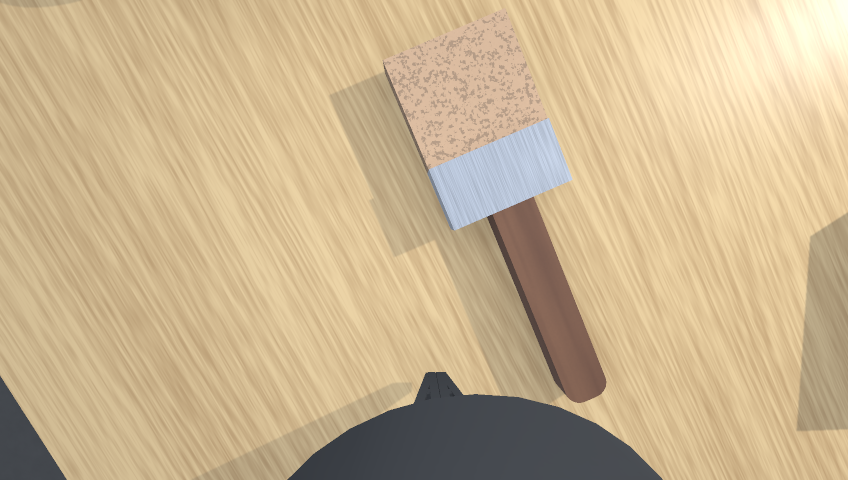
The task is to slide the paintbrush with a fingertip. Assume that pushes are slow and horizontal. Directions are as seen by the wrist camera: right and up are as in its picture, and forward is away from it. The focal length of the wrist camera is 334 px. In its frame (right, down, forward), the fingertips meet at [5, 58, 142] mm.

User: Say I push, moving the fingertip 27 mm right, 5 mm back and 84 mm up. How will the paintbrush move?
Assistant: It slides along with almost no turn.
